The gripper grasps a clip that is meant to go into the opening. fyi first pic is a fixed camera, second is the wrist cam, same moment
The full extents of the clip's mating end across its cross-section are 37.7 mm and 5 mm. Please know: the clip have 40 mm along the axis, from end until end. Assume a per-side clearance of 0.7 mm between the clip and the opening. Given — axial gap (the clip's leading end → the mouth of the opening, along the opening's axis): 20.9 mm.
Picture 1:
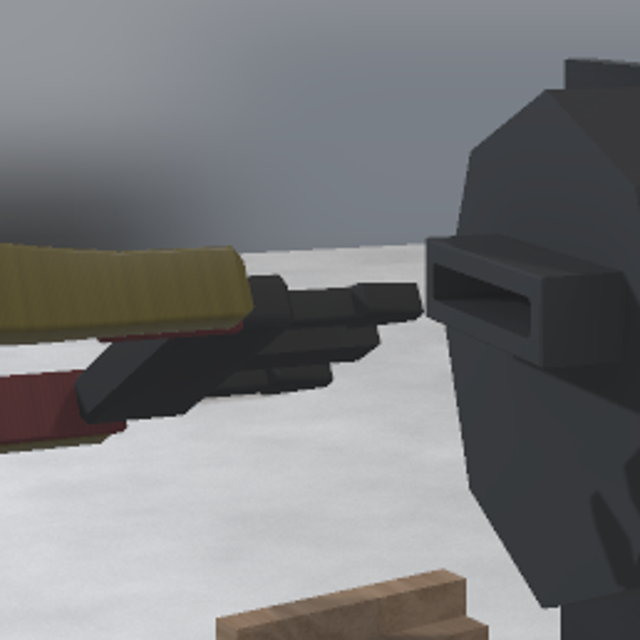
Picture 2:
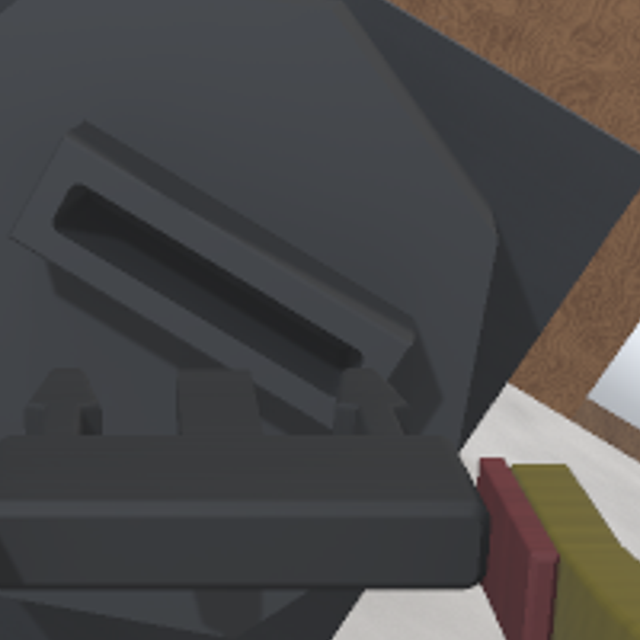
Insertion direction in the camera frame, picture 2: [0.16, -0.27, 0.95]
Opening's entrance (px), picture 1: (478, 298)
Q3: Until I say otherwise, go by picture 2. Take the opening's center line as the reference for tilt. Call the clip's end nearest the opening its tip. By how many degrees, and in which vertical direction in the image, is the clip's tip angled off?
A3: 3° up
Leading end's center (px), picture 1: (368, 337)
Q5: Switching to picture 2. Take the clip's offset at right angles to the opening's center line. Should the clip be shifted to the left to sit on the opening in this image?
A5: Yes
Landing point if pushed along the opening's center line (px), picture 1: (493, 327)
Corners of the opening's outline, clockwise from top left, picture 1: (432, 262), (530, 298), (530, 339), (432, 299)
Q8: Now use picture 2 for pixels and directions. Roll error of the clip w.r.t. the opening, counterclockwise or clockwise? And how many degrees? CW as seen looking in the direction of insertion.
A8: Counterclockwise, 29°
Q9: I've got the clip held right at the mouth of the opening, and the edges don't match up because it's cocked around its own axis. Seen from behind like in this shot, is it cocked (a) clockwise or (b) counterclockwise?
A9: b
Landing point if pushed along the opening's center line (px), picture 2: (234, 343)
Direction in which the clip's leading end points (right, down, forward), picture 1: [0.84, -0.02, 0.54]
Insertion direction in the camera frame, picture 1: [0.92, -0.04, 0.39]
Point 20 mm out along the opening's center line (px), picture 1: (360, 306)
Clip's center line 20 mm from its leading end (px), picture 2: (222, 461)
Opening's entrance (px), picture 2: (207, 290)
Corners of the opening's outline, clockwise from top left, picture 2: (74, 179), (368, 355), (338, 401), (48, 226)
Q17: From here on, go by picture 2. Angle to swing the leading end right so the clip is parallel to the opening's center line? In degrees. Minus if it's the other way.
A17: 9
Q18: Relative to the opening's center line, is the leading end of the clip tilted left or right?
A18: Left
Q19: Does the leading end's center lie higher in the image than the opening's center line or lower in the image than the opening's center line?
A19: Lower
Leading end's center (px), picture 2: (213, 391)
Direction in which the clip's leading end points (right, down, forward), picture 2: [0.00, -0.33, 0.94]
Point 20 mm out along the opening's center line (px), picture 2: (183, 331)
